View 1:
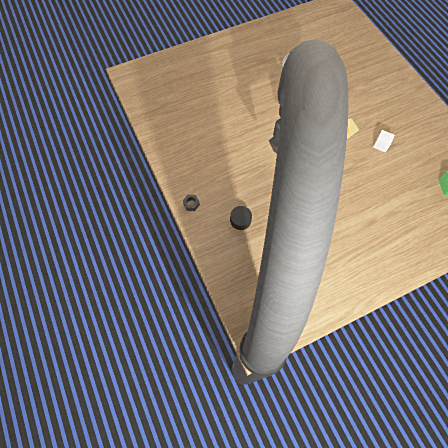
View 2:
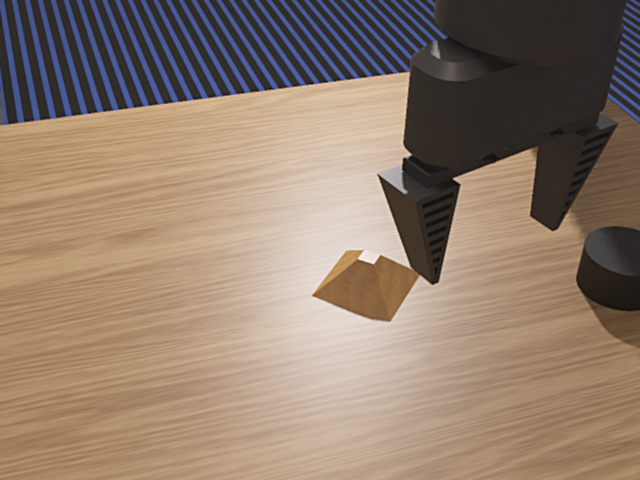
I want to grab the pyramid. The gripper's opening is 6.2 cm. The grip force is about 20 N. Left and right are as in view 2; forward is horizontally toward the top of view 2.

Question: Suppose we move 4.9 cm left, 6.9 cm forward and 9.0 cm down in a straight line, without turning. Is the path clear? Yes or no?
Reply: Yes
